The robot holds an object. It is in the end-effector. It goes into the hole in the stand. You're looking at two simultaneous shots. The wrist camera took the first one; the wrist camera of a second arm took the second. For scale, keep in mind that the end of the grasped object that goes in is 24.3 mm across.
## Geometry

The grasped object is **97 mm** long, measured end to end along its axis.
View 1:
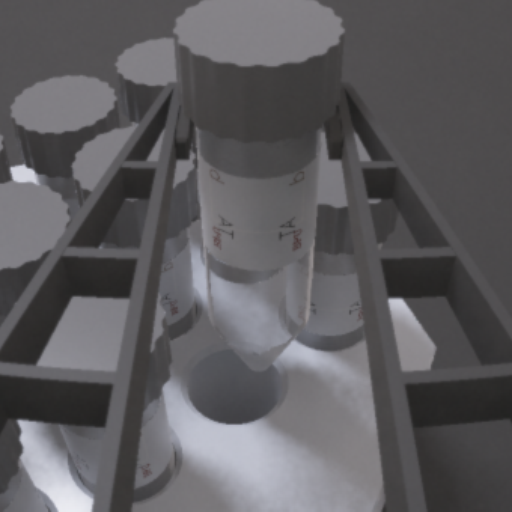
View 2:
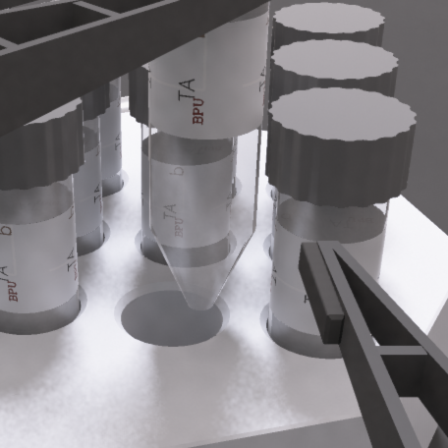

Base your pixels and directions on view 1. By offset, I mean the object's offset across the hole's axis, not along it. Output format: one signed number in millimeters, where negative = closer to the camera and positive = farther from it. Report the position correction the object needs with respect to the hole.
-3

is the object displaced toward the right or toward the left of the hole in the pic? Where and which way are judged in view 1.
toward the right
